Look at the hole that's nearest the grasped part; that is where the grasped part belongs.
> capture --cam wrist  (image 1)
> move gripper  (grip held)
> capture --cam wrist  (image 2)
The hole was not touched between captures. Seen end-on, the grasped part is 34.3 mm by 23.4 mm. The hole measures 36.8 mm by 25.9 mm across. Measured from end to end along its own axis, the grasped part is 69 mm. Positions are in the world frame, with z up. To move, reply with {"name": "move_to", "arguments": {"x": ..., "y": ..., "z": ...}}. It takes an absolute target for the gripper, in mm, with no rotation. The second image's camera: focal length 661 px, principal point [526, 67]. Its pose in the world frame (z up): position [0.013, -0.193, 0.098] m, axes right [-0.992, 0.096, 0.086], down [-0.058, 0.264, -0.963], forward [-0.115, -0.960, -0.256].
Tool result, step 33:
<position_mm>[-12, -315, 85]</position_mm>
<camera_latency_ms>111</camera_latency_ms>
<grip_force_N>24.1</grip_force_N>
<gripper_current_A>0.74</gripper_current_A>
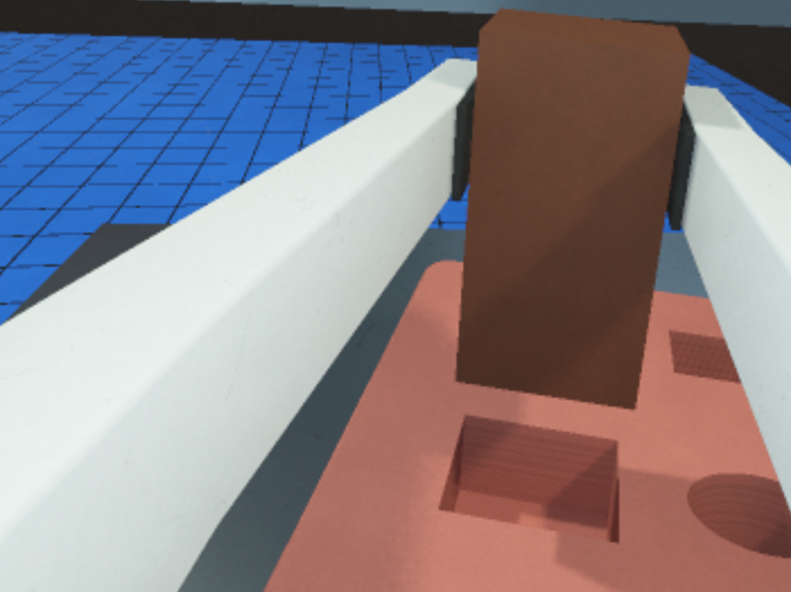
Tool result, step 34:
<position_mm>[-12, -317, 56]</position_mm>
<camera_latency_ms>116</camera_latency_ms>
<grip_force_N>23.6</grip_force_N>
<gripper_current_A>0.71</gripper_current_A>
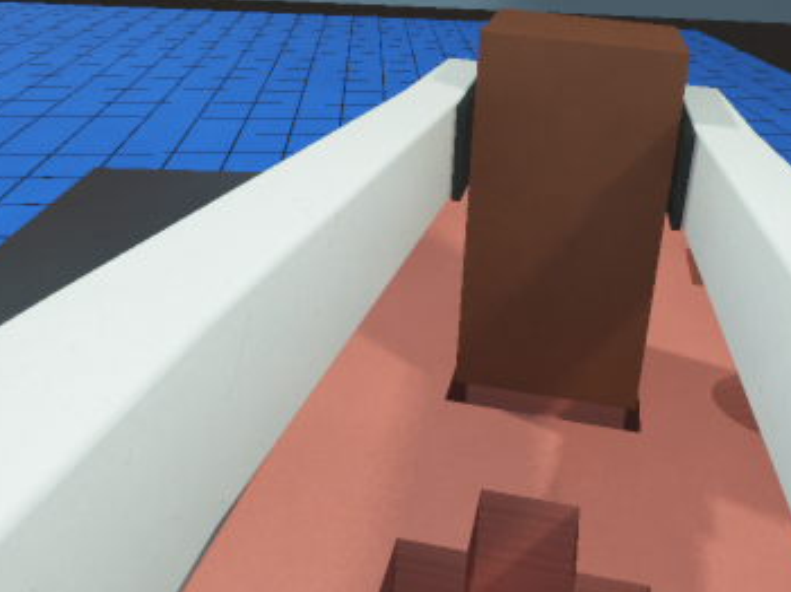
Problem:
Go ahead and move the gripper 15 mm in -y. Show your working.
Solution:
Now at [-12, -317, 56]
Move by [0, -15, 0]
x: -12 + 0 = -12
y: -317 - 15 = -332
z: 56 + 0 = 56
Answer: {"name": "move_to", "arguments": {"x": -12, "y": -332, "z": 56}}
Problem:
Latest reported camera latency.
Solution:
116 ms
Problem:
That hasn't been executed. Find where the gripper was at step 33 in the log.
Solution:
[-12, -315, 85]
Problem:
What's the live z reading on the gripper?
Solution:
56
